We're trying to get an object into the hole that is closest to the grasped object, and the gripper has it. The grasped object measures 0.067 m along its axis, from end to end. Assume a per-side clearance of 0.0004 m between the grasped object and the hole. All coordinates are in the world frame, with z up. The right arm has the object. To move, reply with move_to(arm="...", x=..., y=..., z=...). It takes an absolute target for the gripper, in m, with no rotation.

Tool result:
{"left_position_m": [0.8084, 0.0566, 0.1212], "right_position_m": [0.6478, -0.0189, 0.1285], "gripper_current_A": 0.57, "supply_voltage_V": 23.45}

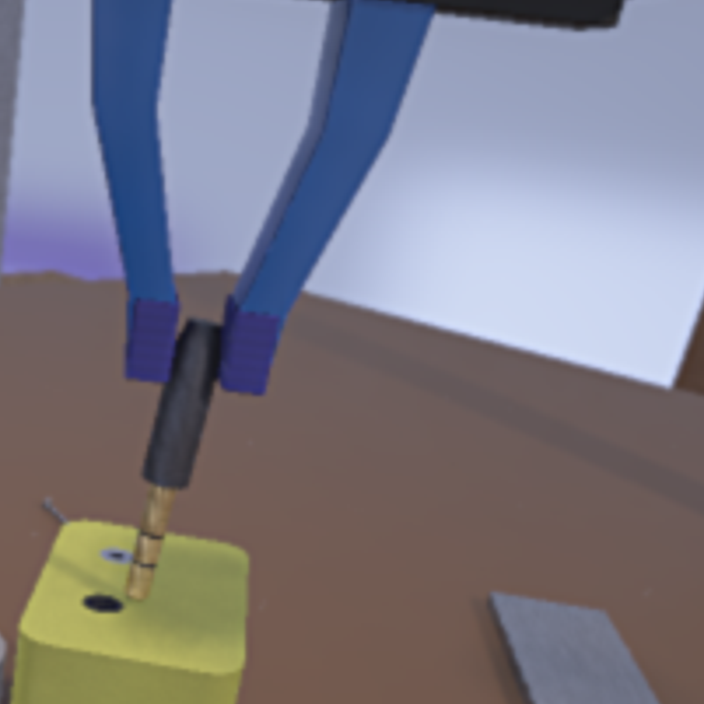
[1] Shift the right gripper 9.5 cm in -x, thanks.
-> move_to(arm="right", x=0.5528, y=-0.0189, z=0.1285)
